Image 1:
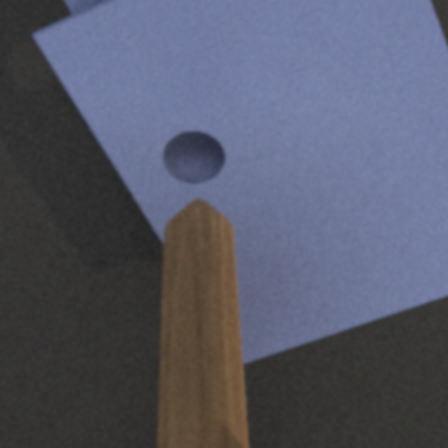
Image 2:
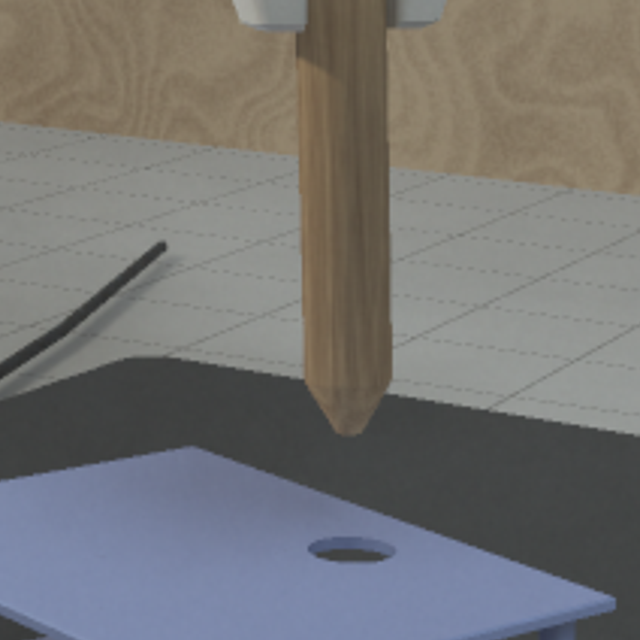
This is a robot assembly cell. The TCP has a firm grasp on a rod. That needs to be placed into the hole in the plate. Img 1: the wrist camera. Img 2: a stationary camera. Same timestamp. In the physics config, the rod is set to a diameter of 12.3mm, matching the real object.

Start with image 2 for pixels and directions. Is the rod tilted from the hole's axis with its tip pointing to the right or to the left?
Right

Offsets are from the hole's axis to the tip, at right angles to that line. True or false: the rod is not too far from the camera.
True

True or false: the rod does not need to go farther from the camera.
False

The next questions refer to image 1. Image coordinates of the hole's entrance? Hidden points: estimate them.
(193, 157)

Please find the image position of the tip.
(198, 205)

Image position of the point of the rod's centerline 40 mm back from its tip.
(202, 393)

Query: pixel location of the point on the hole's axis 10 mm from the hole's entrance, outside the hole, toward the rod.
(192, 186)

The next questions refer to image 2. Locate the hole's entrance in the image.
(352, 549)

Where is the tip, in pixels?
(349, 432)

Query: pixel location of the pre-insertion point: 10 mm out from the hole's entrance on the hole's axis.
(354, 481)

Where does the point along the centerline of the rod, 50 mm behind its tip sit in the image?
(342, 66)

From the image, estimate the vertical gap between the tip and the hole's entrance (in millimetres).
17.4 mm

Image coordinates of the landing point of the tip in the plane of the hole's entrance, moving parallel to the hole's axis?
(345, 551)

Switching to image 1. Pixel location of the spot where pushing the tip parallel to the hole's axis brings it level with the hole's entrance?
(199, 154)
